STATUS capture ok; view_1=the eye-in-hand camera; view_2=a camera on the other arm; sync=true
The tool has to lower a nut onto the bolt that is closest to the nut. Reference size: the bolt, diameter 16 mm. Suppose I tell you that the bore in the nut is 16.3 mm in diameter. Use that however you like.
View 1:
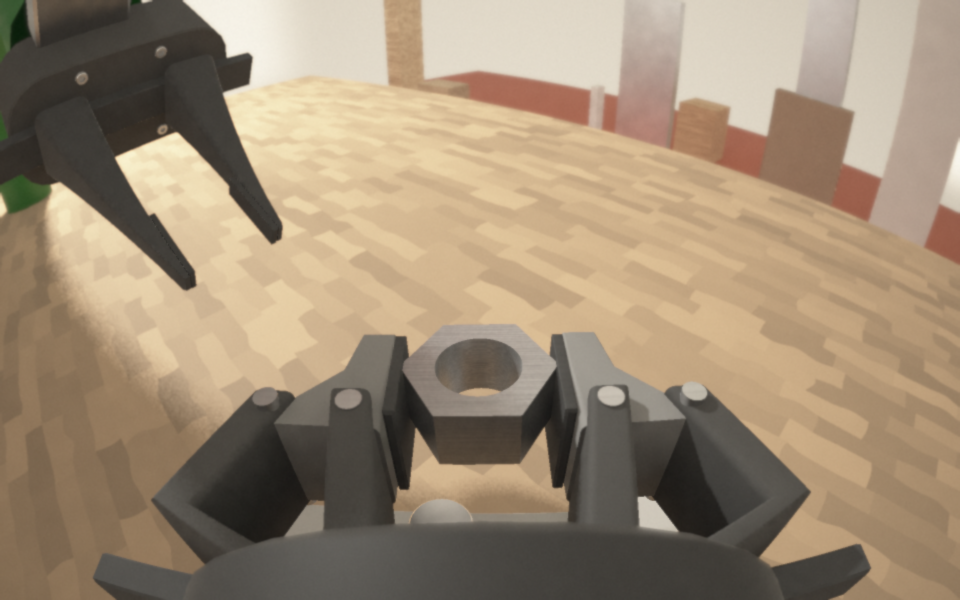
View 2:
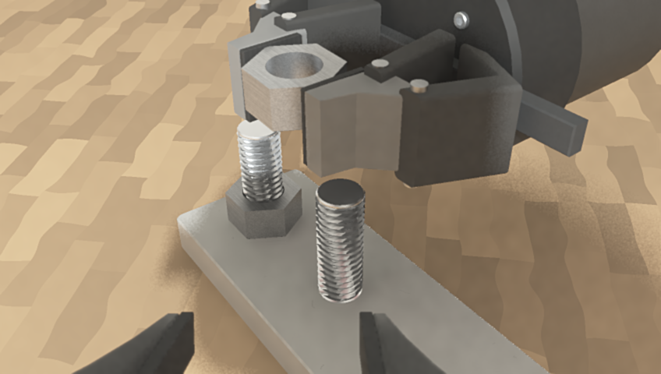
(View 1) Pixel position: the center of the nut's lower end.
[480, 415]
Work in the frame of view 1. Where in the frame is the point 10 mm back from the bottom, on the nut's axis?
[479, 379]
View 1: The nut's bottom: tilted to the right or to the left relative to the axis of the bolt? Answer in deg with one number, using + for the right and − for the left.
+1
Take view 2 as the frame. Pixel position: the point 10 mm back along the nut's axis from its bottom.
[294, 76]
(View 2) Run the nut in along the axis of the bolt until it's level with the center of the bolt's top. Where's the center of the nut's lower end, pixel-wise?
[299, 187]
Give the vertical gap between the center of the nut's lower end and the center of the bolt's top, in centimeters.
2.90 cm
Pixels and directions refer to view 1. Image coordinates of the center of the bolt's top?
[440, 524]
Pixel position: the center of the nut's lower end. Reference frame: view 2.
[296, 107]
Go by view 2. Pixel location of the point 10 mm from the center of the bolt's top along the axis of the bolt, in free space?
[340, 165]
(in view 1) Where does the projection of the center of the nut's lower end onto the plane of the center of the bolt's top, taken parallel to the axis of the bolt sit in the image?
[481, 493]
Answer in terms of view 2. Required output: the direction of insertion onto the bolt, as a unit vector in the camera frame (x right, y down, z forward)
[0.01, 0.81, 0.58]
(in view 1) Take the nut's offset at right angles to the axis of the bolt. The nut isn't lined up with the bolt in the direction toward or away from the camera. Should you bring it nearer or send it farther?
Nearer
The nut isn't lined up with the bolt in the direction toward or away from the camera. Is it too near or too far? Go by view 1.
Too far
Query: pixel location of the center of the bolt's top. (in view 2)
[340, 191]
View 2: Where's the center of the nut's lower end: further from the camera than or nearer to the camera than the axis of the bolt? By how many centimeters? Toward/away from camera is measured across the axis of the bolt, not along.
Further, 0.27 cm
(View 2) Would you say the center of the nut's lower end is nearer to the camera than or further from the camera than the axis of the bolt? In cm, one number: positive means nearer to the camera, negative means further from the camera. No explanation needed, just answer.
-0.27
